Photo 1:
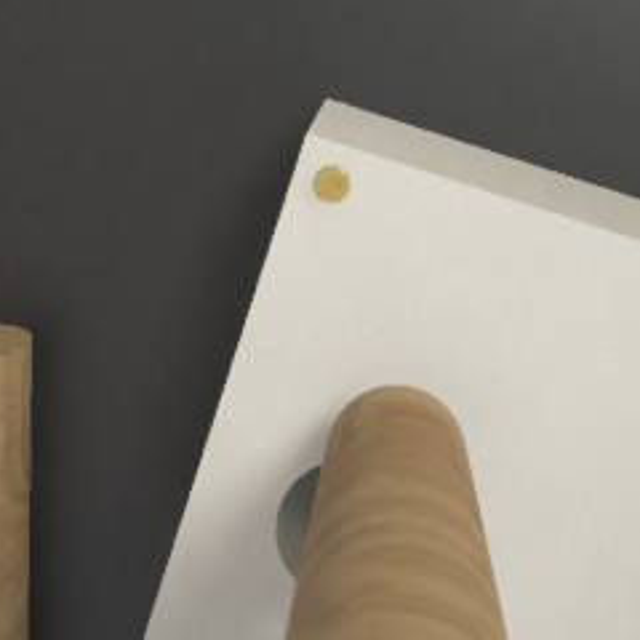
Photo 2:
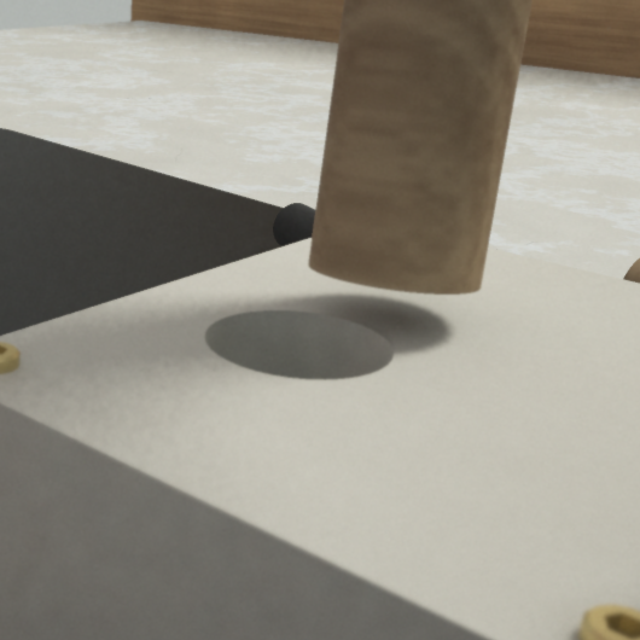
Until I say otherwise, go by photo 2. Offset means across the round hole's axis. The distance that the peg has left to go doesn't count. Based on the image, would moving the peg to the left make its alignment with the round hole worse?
No
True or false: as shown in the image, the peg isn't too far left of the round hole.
True
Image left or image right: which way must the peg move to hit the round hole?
Image left
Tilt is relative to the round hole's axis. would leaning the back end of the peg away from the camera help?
no
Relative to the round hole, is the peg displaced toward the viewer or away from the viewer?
Away from the viewer
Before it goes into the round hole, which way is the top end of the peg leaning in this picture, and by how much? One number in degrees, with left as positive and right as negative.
-2°
